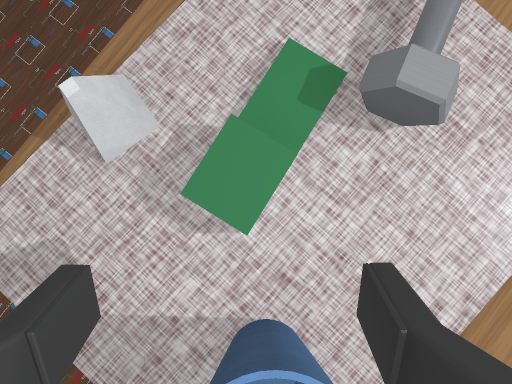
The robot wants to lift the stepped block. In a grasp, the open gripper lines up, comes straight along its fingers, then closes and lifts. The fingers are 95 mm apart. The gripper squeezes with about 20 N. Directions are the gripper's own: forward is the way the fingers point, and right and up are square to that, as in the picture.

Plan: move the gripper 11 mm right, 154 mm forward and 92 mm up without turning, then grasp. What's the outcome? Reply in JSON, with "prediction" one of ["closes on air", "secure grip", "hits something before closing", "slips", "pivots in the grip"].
{"prediction": "closes on air"}

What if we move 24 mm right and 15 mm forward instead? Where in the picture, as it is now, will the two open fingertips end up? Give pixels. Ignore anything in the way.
(173, 267) and (409, 266)

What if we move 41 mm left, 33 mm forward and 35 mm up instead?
(17, 170) and (245, 169)

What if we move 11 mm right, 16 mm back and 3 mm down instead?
(109, 330) and (405, 328)

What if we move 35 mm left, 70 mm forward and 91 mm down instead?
(115, 336) and (260, 336)
